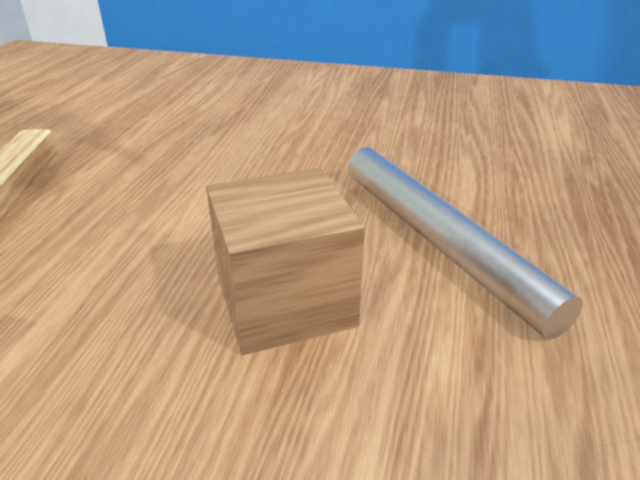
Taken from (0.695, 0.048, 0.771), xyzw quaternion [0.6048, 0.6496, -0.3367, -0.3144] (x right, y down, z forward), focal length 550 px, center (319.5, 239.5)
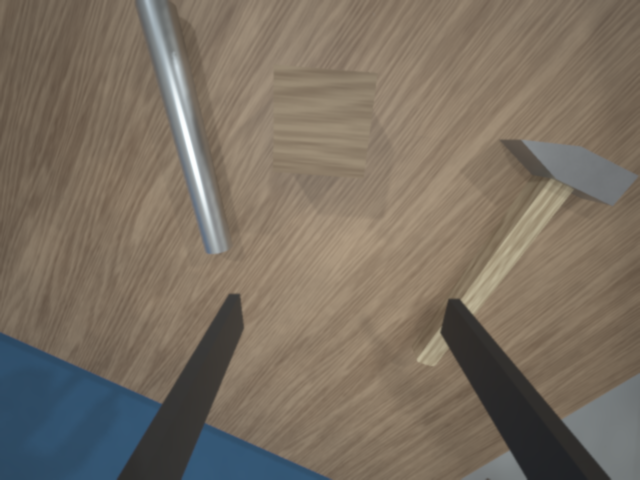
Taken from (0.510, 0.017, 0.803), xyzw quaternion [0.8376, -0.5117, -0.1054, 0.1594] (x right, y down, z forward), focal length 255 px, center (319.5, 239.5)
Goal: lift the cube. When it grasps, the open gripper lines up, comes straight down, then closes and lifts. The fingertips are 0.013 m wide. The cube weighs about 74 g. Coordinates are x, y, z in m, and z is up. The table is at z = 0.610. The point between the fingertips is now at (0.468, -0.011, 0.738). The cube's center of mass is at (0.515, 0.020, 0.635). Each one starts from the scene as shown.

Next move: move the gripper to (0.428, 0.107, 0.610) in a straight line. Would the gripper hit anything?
Yes

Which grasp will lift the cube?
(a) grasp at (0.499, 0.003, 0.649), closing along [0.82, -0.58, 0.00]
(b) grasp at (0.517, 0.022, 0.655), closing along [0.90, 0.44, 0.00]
(b)

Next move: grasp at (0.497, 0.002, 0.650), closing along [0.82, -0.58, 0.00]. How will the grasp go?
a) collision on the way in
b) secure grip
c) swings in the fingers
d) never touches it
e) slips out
e

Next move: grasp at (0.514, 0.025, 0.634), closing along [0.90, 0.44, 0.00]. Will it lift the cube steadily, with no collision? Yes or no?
Yes

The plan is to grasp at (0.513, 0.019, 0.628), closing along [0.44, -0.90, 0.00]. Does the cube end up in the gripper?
Yes

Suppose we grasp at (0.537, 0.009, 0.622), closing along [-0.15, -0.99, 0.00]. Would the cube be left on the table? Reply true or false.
true

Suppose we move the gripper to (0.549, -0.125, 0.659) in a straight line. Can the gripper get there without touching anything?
Yes

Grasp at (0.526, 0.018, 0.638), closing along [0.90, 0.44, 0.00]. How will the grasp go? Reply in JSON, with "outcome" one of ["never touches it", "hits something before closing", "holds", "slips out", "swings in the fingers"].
{"outcome": "hits something before closing"}

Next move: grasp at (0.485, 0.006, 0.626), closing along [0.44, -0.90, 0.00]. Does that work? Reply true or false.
false

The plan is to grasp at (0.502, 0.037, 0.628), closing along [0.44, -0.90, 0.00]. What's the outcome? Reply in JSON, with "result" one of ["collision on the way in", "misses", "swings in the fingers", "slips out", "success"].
{"result": "collision on the way in"}

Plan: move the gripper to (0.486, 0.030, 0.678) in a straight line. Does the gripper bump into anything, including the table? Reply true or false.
false

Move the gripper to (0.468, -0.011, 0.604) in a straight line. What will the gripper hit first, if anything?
The table

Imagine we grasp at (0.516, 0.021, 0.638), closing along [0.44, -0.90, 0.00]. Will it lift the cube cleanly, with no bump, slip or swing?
Yes.

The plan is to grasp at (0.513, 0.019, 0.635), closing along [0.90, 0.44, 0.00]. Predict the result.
It's held firmly, and lifts cleanly.

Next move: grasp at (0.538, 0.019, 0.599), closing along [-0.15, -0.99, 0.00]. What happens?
A finger hits the table on the way in.
